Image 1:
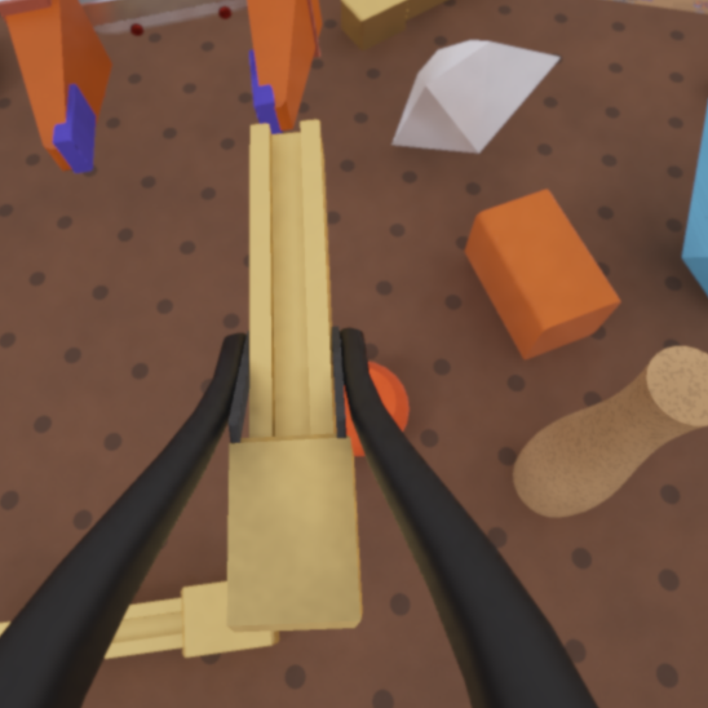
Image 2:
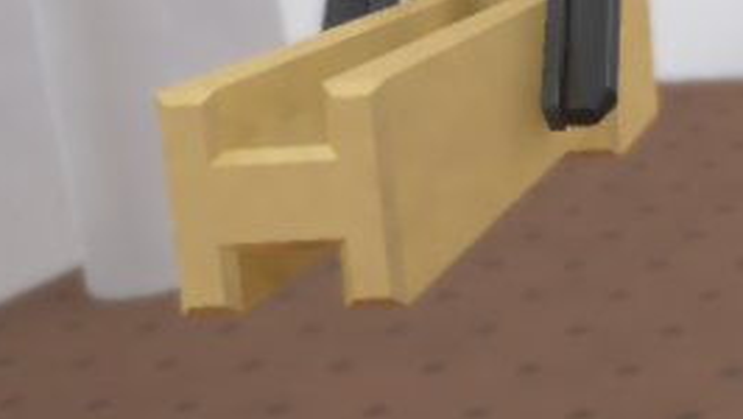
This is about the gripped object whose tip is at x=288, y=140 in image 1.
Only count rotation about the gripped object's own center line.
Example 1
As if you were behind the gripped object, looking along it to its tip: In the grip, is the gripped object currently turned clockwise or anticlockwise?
anticlockwise
